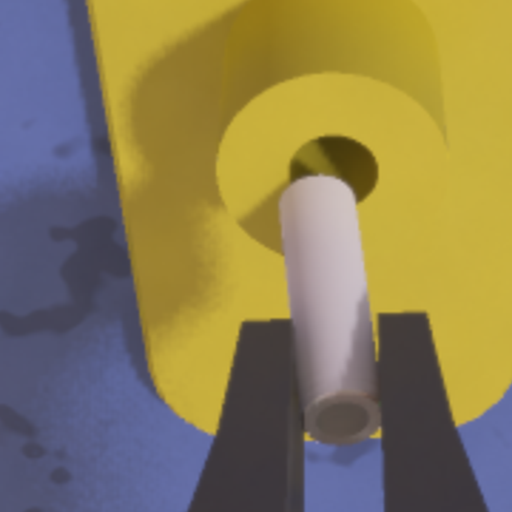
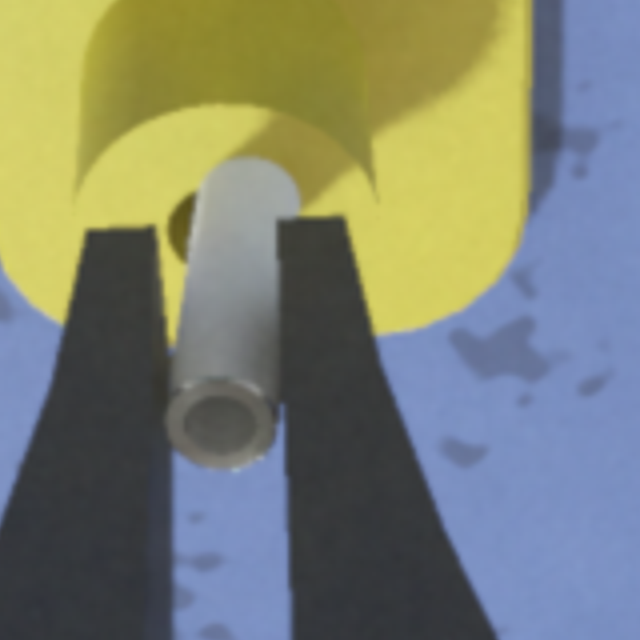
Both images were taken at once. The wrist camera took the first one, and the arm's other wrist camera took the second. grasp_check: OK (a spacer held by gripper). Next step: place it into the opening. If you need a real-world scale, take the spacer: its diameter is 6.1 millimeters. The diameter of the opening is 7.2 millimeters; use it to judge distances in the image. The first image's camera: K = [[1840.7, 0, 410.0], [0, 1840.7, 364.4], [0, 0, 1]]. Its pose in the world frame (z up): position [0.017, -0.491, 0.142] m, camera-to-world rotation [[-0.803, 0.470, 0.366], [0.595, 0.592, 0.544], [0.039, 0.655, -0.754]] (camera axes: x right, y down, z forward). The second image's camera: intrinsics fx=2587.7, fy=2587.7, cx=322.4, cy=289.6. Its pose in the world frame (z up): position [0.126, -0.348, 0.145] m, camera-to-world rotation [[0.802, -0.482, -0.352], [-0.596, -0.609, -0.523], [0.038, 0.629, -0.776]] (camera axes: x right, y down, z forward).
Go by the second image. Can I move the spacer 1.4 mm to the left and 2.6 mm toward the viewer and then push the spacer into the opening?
Not yet. That move goes the wrong way. Swing the spacer's back end 4 degrees to the right and 7 degrees away from the viewer, pivoting on its tip. Move the spacer 1.4 mm to the left and 2.6 mm away from the viewer. Then slide it straight in.
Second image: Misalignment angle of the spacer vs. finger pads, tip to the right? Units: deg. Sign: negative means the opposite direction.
+4
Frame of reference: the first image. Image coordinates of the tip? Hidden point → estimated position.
(317,204)
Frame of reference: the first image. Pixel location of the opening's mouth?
(333,172)
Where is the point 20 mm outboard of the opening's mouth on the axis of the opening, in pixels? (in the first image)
(335,334)
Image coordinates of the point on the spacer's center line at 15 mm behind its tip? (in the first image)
(333,339)
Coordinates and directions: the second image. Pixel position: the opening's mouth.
(226,230)
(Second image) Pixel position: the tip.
(248,201)
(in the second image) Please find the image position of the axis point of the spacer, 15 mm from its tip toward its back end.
(231,340)
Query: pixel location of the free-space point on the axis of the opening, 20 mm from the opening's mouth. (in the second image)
(229,455)
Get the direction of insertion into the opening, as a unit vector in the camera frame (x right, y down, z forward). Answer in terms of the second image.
[-0.04, -0.63, 0.78]
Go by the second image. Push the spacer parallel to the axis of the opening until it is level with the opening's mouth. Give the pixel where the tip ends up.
(248,195)
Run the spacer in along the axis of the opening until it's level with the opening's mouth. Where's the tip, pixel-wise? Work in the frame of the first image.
(317,199)
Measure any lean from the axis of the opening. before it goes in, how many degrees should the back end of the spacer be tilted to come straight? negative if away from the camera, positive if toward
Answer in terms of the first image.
+6°
